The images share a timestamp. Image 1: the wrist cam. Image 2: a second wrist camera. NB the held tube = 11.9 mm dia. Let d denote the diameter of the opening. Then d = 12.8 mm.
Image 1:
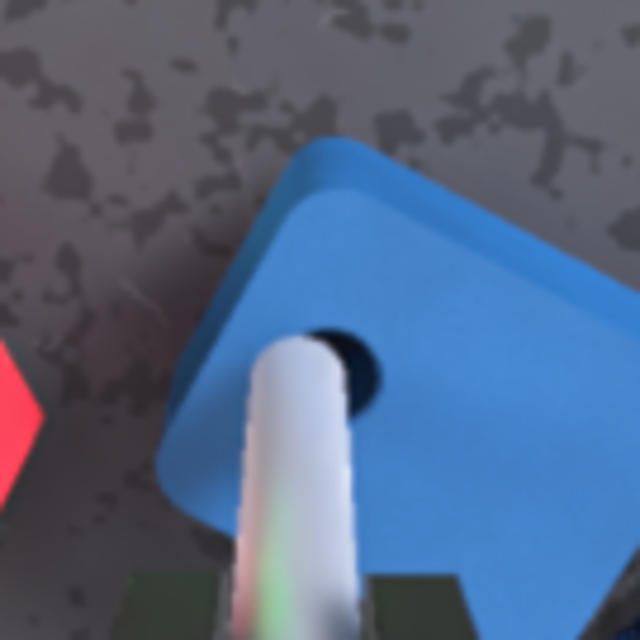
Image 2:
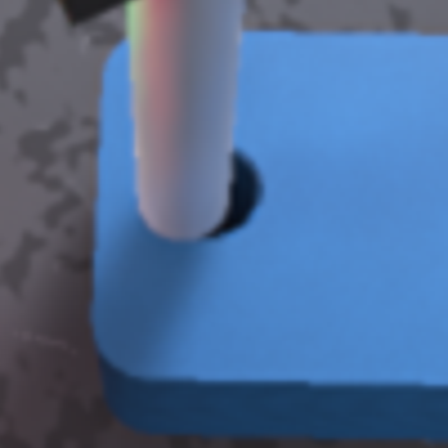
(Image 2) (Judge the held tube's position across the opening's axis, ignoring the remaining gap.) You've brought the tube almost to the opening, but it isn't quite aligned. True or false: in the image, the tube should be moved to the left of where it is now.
False
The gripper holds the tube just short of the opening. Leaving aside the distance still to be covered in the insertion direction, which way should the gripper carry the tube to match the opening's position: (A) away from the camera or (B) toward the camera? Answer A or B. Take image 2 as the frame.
A
